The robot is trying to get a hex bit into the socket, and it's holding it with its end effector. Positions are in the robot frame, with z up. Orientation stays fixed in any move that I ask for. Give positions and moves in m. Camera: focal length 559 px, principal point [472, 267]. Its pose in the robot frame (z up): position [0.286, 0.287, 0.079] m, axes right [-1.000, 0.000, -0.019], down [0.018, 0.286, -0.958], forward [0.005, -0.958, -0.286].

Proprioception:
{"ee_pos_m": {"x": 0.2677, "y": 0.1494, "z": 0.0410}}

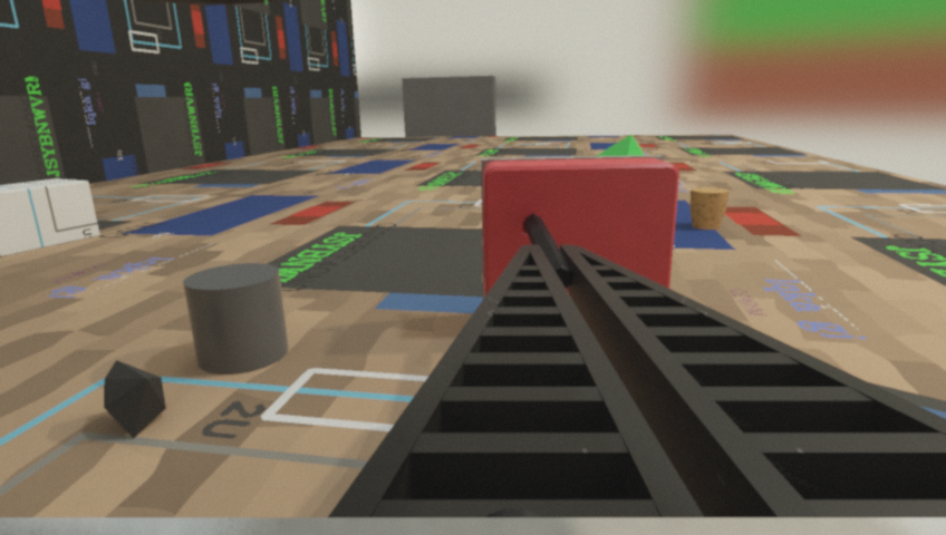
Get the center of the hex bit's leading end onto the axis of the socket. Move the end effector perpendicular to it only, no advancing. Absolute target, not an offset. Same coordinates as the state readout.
{"x": 0.2678, "y": 0.1494, "z": 0.0386}
